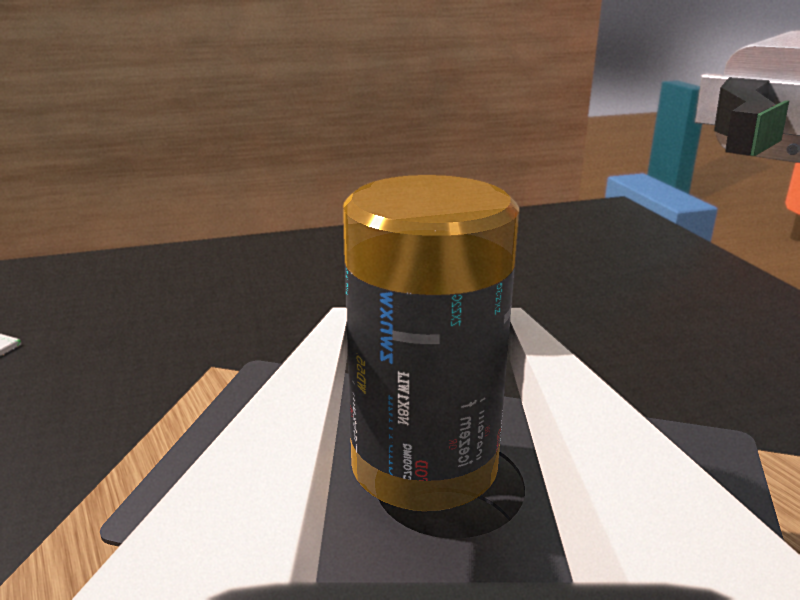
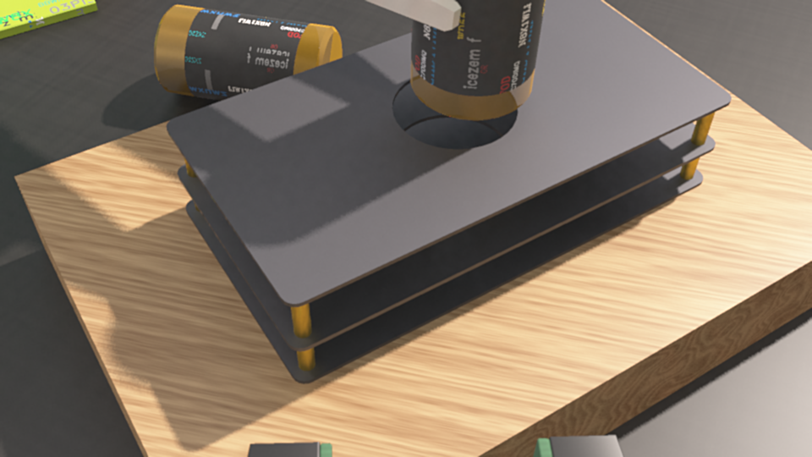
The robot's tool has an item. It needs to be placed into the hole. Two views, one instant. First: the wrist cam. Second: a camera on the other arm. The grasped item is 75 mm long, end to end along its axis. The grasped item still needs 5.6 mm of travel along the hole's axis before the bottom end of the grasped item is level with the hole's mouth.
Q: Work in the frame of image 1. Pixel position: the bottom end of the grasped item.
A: (424, 465)

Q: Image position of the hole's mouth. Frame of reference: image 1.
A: (449, 482)

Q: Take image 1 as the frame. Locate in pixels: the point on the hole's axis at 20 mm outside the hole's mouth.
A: (451, 422)

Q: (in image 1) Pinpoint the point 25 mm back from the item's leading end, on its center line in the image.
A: (426, 387)

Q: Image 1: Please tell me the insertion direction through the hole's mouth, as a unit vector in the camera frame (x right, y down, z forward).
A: [0.00, 0.90, 0.45]

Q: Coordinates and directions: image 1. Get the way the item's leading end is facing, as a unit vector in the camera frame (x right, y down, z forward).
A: [0.00, 0.90, 0.43]

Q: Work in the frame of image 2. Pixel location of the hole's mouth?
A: (455, 107)

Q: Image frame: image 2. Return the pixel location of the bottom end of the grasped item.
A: (470, 84)

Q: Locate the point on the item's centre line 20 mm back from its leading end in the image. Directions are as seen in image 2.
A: (475, 33)

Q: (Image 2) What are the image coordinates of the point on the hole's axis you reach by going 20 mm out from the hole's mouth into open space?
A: (458, 56)

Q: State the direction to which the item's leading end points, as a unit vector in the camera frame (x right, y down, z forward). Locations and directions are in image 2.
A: [-0.01, 0.67, 0.74]

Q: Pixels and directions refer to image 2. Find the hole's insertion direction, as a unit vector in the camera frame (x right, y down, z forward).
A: [-0.01, 0.68, 0.73]

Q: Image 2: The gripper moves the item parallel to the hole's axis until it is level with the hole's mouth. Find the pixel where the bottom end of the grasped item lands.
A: (469, 97)

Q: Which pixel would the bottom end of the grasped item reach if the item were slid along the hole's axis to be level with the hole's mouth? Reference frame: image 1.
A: (424, 481)

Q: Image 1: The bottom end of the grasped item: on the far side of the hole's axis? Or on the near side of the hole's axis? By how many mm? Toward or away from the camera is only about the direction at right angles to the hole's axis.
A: 0.0 mm

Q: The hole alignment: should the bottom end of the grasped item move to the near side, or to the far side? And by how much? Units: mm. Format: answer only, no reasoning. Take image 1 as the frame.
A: 0.0 mm

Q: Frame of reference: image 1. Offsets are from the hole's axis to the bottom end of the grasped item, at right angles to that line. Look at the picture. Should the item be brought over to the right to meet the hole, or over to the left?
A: right

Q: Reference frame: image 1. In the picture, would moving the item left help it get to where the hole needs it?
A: No

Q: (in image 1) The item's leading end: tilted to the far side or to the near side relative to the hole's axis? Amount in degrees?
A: 1 degree to the near side

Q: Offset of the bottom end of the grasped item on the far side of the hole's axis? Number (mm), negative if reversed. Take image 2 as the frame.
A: 5.2

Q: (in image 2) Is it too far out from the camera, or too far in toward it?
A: Too far out from the camera, 5.2 mm.
